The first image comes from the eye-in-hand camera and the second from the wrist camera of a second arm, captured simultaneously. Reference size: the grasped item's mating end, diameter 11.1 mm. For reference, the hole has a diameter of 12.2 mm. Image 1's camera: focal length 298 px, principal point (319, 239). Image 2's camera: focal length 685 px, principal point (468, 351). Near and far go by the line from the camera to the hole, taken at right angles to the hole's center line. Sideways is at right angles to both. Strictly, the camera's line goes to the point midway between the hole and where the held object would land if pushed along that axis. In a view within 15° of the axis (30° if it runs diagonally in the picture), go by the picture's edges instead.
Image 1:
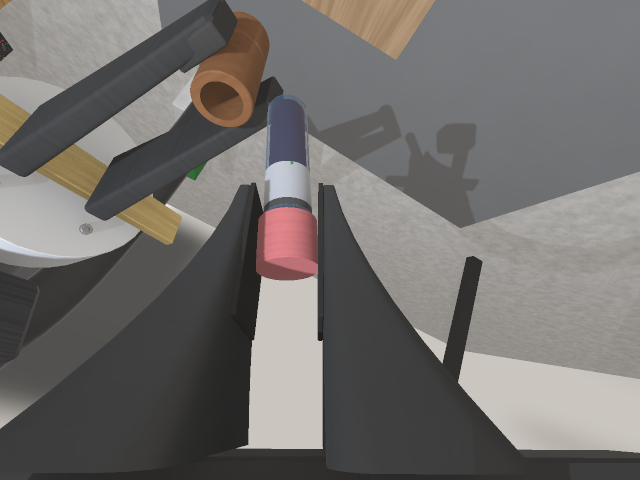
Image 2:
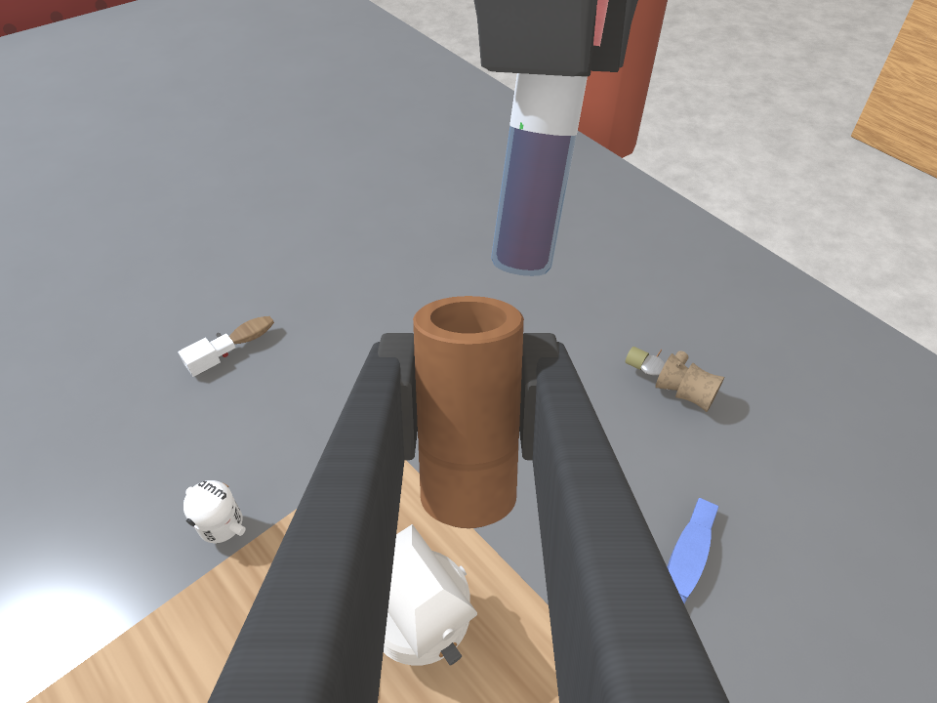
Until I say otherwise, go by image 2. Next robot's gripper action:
Swing the grasped item's tail end 7° left and 3° towards the camera, pivoting on its tip. Move the grasped item 9 mm left and 17 mm towards the camera. Then guide it straight in.
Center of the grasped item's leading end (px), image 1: (287, 109)
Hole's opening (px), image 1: (222, 102)
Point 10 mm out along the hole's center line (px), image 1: (213, 124)
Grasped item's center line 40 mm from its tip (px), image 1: (287, 233)
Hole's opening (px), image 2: (468, 316)
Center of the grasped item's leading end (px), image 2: (520, 266)
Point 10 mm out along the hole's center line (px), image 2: (468, 257)
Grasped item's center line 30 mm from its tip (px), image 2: (549, 89)
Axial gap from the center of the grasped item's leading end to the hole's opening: 2 mm
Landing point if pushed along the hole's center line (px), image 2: (520, 278)
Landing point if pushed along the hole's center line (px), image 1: (288, 105)

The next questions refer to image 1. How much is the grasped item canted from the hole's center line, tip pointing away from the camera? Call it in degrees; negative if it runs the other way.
-3

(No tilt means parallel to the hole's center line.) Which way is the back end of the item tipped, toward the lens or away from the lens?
Away from the lens
